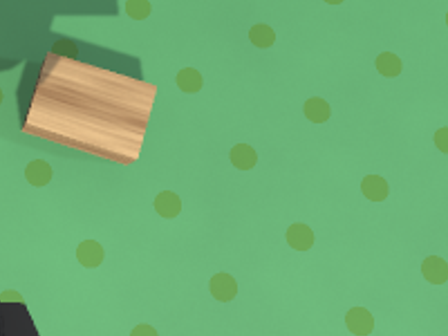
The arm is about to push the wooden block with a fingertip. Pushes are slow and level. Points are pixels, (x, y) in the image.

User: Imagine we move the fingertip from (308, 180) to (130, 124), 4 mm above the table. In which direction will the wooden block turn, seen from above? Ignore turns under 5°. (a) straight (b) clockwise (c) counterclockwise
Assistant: a

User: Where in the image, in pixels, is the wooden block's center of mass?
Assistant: (87, 109)

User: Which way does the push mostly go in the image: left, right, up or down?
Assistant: left
